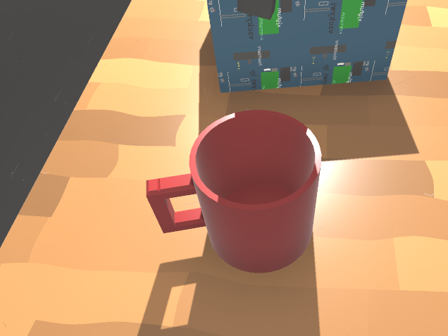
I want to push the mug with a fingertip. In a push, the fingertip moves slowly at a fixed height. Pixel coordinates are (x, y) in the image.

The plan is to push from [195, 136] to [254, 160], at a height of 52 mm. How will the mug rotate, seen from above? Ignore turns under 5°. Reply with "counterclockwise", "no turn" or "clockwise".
clockwise
